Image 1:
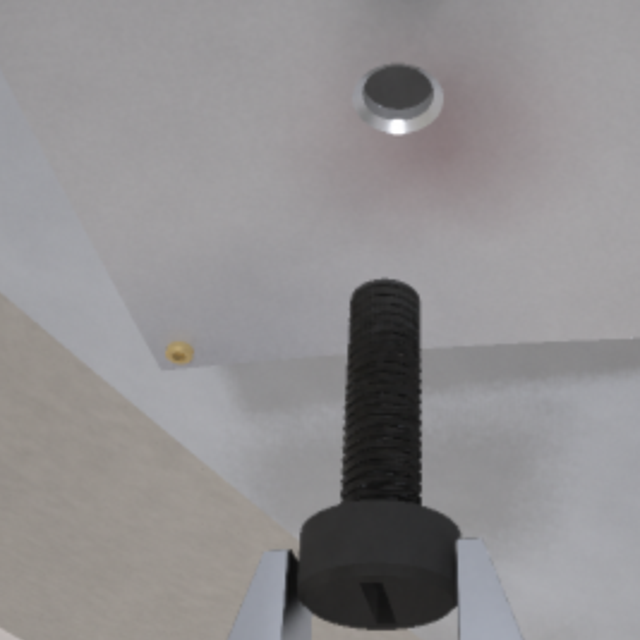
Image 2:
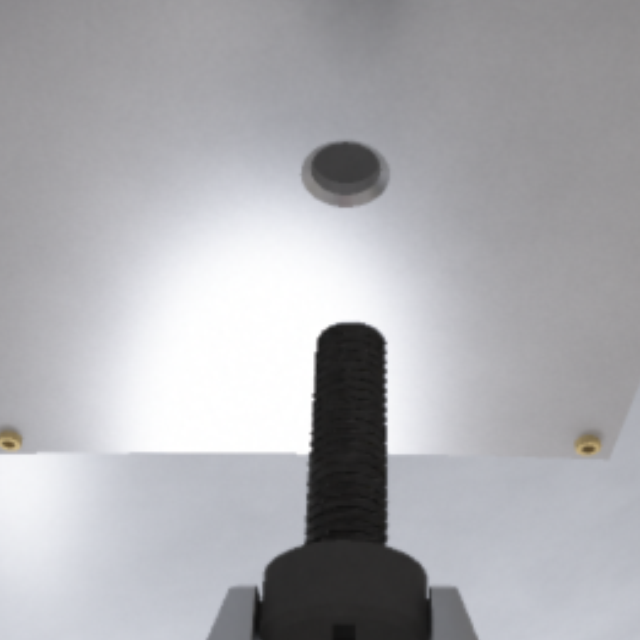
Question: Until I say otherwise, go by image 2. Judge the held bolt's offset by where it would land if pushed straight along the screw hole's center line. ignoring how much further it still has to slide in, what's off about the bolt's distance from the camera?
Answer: it's too close
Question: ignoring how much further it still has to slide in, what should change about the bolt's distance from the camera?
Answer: make it farther
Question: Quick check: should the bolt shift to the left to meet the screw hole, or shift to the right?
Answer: It should shift to the left.
